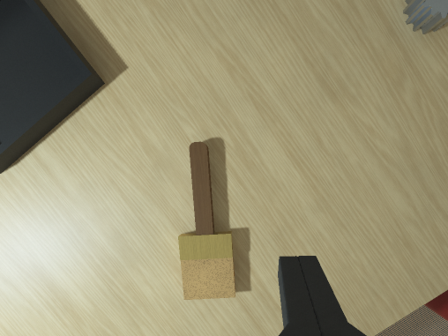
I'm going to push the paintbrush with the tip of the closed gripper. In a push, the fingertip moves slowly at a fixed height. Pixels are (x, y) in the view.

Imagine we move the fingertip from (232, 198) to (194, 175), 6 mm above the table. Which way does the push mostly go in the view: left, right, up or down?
left

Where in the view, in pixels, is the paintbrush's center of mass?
(206, 239)

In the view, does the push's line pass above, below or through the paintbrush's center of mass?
Above it

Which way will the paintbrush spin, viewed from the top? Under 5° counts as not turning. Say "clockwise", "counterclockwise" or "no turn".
counterclockwise
